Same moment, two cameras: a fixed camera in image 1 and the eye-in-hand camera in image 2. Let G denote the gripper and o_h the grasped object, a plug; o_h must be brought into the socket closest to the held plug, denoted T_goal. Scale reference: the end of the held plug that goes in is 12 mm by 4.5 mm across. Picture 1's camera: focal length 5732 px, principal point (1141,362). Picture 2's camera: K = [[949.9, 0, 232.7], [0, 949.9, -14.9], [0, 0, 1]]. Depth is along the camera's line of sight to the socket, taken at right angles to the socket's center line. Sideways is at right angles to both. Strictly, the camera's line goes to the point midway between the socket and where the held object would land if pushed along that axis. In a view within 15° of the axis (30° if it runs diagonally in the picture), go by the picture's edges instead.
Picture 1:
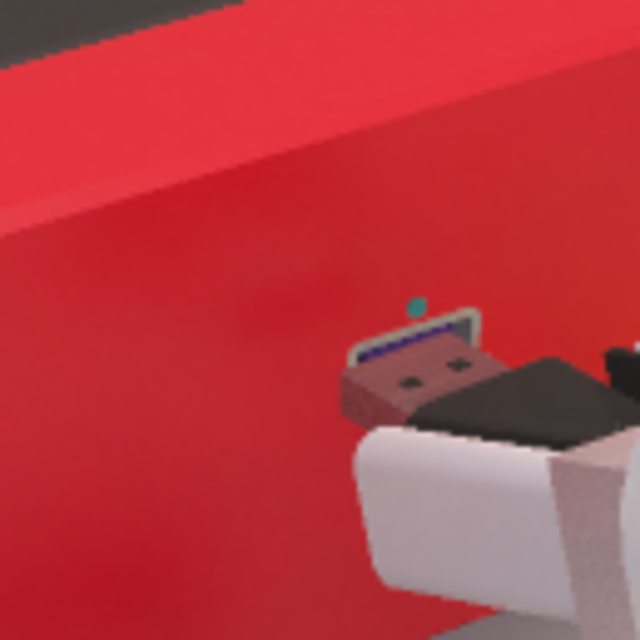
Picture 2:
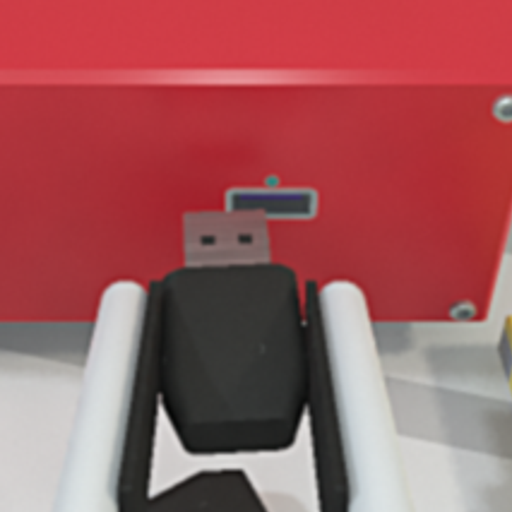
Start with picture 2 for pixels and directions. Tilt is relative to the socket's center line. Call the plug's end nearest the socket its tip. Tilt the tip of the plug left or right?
Right

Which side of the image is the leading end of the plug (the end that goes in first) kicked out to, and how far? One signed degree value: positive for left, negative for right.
3°

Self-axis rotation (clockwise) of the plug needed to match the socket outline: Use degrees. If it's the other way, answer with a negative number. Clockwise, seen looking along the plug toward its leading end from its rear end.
0

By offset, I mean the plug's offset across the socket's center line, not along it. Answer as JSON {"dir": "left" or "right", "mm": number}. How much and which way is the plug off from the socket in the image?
{"dir": "left", "mm": 7}

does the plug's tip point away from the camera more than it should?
yes

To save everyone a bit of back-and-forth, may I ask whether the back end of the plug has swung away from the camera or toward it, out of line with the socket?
Toward

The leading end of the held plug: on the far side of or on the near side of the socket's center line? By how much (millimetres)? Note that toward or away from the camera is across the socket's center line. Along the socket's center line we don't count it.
4 mm to the near side
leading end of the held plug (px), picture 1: (393,372)
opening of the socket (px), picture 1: (413,357)
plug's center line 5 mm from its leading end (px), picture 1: (430,393)
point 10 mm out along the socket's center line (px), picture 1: (479,405)
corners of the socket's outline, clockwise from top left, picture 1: (356,352), (471,315), (469,362), (355,400)
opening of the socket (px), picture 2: (271,203)
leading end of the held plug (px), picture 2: (224,220)
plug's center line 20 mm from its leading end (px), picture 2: (232,336)
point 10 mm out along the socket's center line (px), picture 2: (273,255)
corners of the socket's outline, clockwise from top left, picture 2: (231,193), (311,193), (309,214), (231,214)
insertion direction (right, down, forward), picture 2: [0.00, -0.58, 0.82]
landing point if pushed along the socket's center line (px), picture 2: (225,184)
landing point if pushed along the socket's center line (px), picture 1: (347,337)
